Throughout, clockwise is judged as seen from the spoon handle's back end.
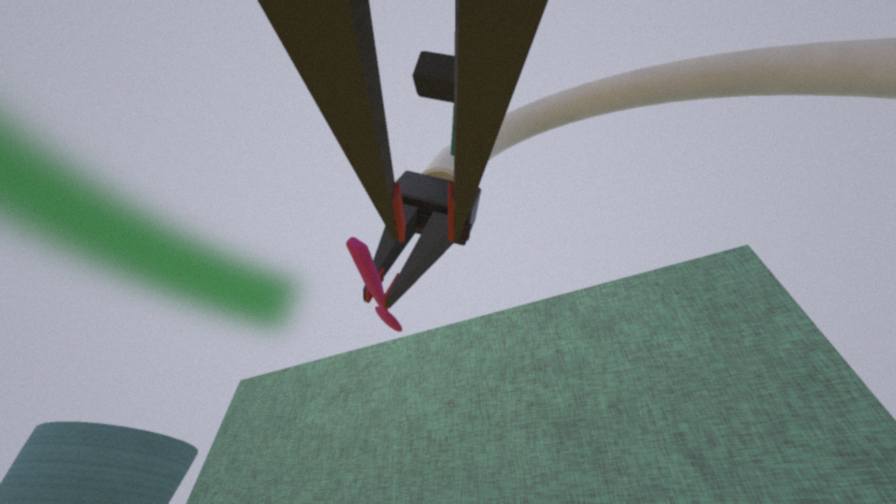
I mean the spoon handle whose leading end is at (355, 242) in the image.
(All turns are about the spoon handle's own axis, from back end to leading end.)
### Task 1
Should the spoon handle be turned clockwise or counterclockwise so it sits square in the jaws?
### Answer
clockwise
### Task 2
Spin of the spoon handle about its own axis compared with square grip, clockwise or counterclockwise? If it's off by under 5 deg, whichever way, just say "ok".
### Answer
counterclockwise
